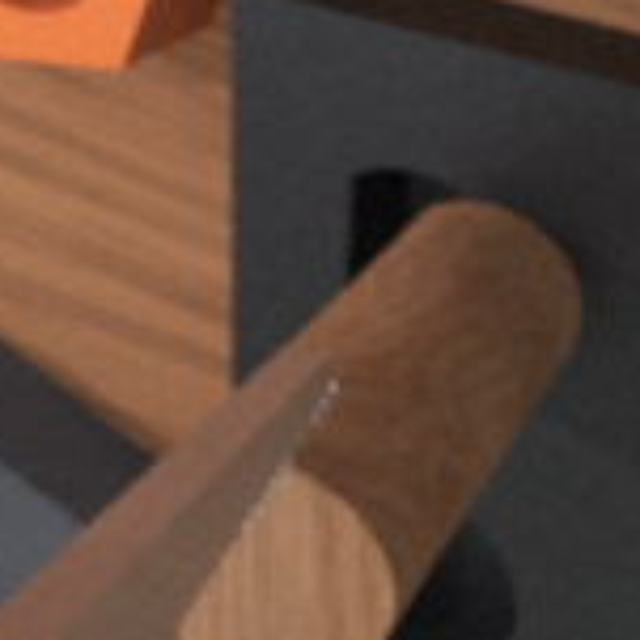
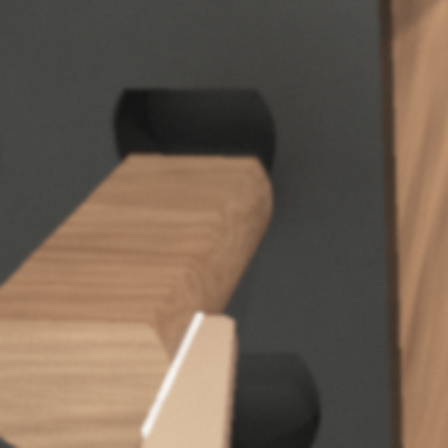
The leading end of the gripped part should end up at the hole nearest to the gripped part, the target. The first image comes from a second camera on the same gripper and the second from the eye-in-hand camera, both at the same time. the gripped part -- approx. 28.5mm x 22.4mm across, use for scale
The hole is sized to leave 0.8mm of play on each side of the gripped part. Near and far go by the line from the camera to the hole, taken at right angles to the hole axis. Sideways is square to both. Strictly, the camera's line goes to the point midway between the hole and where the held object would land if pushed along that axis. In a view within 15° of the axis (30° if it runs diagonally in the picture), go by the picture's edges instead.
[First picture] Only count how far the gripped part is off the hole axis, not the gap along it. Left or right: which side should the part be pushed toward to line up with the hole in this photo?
left
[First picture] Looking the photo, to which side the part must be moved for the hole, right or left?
Left
